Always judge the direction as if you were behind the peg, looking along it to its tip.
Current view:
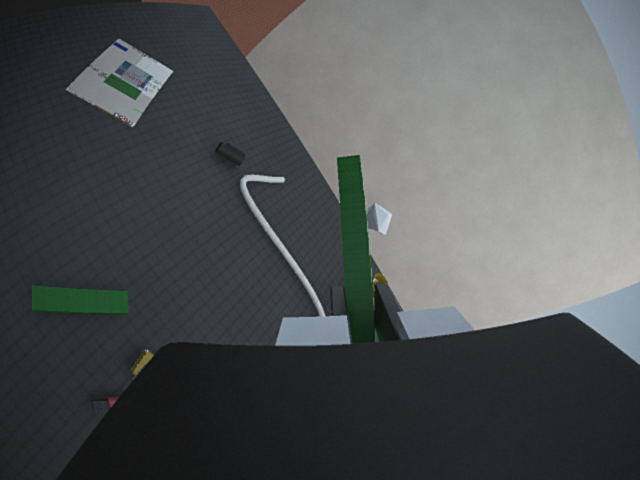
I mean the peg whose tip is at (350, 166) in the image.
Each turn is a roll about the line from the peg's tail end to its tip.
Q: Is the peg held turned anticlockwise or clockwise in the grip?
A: Anticlockwise
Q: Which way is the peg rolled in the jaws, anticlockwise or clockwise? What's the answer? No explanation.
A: Anticlockwise
